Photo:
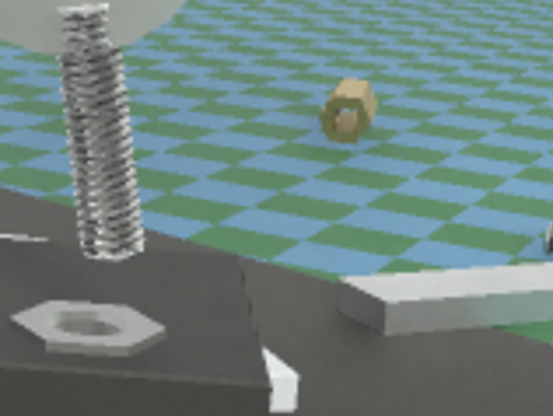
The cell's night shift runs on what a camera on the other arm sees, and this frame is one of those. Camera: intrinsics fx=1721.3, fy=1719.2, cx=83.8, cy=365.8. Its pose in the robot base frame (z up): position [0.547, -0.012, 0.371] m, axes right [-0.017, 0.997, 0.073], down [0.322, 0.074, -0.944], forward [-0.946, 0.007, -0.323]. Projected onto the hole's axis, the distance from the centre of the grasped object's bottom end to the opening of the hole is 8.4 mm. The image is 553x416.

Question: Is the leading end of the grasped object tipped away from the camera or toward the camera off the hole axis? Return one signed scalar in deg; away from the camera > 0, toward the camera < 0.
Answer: 4

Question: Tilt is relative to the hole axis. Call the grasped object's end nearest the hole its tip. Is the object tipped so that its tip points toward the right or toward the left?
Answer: Its tip points toward the right.

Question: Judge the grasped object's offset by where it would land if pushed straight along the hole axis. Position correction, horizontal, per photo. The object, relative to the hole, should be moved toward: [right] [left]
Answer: Left

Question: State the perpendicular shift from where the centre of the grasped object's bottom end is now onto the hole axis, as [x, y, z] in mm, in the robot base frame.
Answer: [3.4, -2.4, 0.0]

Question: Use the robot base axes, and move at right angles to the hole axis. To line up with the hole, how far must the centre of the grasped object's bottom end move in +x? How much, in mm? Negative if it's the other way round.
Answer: 3

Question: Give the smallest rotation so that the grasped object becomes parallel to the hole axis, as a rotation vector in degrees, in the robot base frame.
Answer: [-11, -4, 0]

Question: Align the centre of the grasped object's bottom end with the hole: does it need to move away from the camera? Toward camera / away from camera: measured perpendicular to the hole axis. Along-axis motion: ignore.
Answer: no

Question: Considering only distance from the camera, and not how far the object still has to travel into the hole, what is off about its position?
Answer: It is too far from the camera

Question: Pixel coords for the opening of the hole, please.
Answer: (88, 322)

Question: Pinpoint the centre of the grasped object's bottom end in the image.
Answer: (113, 250)

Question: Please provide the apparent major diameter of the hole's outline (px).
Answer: 68 px

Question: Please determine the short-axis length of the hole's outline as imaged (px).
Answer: 20 px

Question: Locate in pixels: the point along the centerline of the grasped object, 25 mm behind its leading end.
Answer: (88, 49)

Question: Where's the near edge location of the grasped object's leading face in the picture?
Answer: (113, 261)

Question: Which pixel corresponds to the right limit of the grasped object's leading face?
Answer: (144, 247)

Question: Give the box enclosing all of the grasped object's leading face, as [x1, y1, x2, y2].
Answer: [82, 239, 144, 261]

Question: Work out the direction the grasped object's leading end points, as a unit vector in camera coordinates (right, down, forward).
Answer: [0.12, 0.91, 0.39]

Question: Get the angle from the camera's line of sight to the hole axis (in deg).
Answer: 73 degrees

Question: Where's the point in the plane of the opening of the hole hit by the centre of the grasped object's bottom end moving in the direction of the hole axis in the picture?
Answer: (108, 316)

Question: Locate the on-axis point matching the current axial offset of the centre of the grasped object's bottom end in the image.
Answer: (93, 256)
